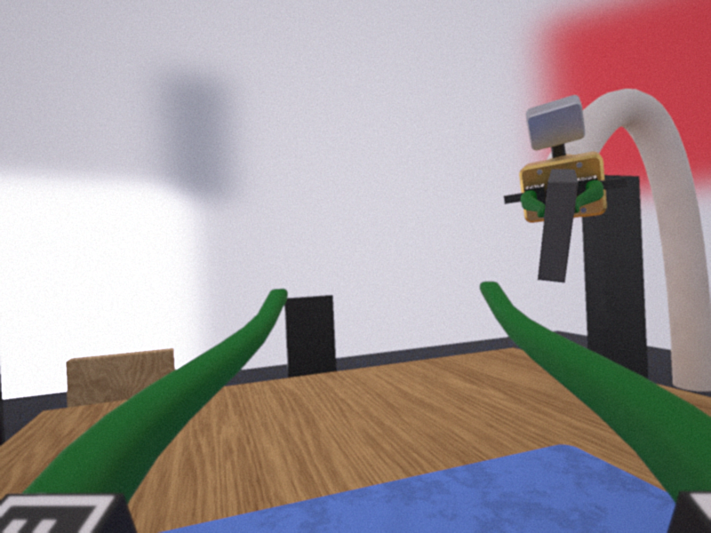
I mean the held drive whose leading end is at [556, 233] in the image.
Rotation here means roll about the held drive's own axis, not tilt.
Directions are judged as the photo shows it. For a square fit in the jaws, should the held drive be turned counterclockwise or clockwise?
Counterclockwise
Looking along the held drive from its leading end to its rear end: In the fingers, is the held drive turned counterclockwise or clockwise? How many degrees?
Clockwise, 11°
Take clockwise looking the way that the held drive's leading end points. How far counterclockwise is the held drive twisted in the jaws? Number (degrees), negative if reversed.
11
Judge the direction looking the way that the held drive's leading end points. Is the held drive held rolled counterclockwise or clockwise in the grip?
Counterclockwise
